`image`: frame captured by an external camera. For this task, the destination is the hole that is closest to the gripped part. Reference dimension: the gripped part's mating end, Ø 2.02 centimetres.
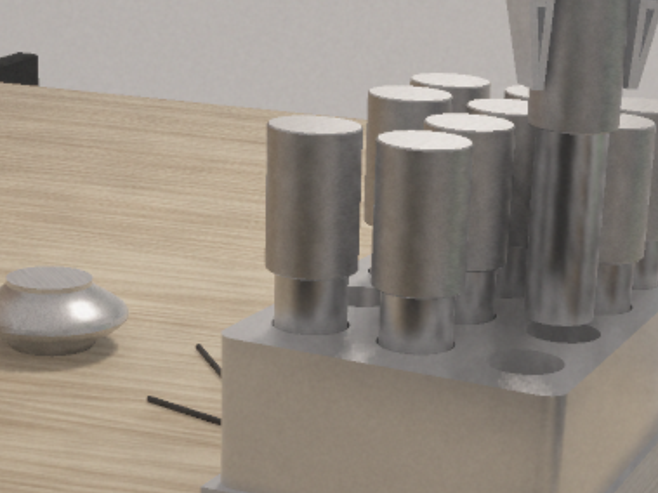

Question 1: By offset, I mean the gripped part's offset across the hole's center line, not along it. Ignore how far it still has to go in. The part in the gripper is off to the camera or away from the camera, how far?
Away from the camera, 7 mm.
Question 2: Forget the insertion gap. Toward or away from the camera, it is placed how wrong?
Too far away from the camera
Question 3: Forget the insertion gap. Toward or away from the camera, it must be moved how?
Toward the camera
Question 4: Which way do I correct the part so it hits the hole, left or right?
right
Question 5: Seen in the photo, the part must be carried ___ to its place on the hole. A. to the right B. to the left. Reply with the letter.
A
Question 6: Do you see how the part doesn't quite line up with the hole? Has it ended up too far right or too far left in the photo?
It's ended up too far left.
